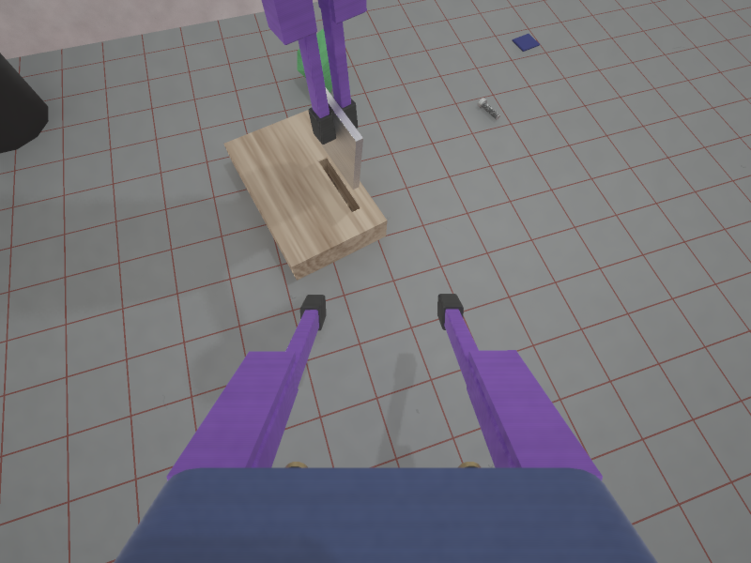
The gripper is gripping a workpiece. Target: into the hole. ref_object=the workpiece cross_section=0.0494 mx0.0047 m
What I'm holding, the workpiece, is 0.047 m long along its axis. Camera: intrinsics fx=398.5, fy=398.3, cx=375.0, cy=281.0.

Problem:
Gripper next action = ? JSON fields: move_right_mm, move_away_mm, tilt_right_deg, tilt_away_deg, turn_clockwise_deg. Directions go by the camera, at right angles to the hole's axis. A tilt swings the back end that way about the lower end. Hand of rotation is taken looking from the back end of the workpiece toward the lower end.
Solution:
{"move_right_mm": 0.0, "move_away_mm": -0.1, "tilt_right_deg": -4, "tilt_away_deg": 5, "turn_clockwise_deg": 3}

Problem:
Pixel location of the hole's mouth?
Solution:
(338, 183)

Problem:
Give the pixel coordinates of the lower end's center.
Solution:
(336, 160)

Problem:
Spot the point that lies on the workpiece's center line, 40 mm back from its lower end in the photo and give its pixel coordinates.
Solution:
(336, 116)

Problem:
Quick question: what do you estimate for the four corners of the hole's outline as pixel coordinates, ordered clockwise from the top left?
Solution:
(318, 160), (326, 157), (360, 207), (352, 211)

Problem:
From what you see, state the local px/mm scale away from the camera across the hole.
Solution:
1.1

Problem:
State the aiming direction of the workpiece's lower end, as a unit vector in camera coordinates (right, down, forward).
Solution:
[-0.09, 0.34, 0.94]

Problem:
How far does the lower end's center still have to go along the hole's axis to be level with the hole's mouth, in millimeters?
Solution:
24.1 mm

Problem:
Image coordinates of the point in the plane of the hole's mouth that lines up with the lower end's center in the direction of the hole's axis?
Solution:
(338, 183)

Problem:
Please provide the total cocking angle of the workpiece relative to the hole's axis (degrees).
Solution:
6°
